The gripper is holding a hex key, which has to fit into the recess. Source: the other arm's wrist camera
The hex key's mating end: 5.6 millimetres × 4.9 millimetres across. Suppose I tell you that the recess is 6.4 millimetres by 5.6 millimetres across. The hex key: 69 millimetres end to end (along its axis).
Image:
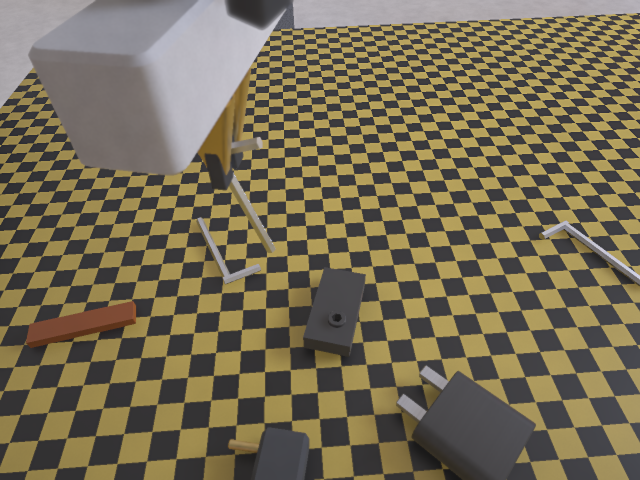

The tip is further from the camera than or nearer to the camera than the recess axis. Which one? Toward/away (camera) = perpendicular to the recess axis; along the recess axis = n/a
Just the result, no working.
Further

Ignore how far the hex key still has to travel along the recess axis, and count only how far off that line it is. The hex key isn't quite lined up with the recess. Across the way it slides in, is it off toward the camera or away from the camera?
away
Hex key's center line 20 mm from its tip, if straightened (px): (267, 224)
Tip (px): (271, 250)

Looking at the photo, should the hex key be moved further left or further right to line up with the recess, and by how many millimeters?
Further right, 35 mm

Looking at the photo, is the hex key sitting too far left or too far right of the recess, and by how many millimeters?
Too far left, 35 mm
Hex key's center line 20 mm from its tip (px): (256, 224)
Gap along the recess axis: 43 mm

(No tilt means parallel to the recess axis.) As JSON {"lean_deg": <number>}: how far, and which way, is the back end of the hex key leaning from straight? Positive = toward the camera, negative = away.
{"lean_deg": -5.3}

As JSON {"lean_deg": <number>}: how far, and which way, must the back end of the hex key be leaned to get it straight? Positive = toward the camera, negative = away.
{"lean_deg": 5.3}
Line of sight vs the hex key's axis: 51.9°
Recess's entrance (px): (336, 317)
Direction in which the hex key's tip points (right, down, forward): [0.32, 0.70, 0.64]

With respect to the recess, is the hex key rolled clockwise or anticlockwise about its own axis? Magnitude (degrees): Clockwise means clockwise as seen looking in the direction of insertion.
Hard to tell from this view: somewhere between 1.0° clockwise and 29.0° anticlockwise. A closer look or another angle would help.
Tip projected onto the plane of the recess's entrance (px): (277, 296)
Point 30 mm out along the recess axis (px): (337, 286)
